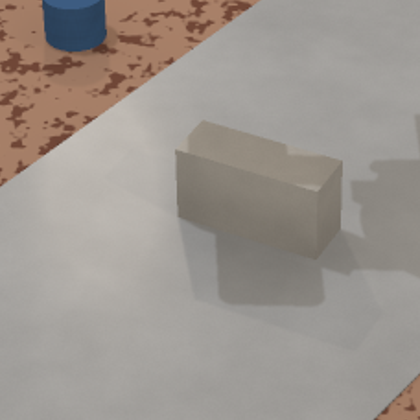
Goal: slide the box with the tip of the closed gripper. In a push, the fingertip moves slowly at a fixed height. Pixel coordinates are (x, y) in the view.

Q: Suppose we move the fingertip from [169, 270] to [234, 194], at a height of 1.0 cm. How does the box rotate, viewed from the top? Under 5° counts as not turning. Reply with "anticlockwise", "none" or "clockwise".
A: clockwise
